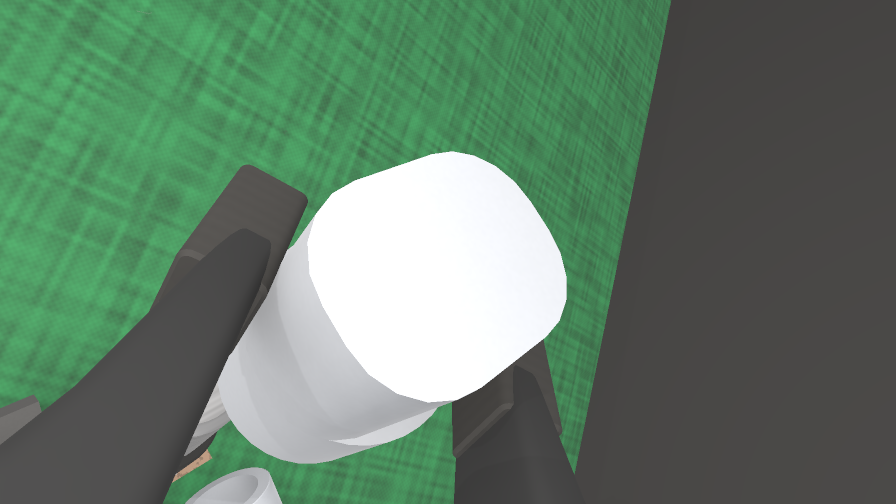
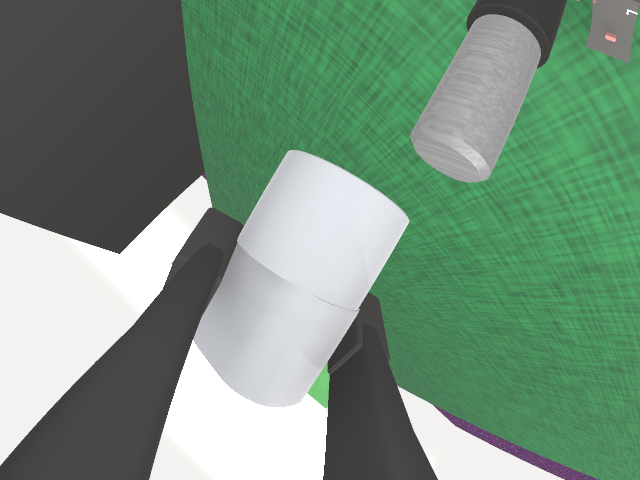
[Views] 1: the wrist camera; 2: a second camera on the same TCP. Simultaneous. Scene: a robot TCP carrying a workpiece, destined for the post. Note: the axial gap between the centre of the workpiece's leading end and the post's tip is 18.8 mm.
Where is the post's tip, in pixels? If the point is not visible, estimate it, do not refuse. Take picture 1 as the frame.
(193, 374)

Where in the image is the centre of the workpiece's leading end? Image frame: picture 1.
(312, 368)

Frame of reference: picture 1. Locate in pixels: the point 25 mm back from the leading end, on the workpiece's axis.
(366, 327)

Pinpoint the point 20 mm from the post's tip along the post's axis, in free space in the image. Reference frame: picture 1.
(212, 347)

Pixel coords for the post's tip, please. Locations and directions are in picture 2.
(446, 161)

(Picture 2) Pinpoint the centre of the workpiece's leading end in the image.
(348, 186)

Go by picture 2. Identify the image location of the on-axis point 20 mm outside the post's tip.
(408, 229)

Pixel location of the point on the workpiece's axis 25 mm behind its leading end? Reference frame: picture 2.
(295, 278)

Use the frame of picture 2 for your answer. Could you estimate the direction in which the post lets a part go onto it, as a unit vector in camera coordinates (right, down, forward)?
[0.50, -0.86, -0.06]

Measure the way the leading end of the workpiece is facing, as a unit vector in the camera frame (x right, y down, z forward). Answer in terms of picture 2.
[0.50, -0.86, -0.06]

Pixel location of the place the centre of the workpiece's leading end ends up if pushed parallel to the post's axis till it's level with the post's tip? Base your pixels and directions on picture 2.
(386, 123)

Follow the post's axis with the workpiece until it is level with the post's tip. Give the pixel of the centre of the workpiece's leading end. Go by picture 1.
(283, 389)

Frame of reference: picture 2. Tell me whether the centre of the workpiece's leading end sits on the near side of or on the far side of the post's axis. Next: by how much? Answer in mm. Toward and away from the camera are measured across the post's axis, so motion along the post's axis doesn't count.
3 mm to the near side
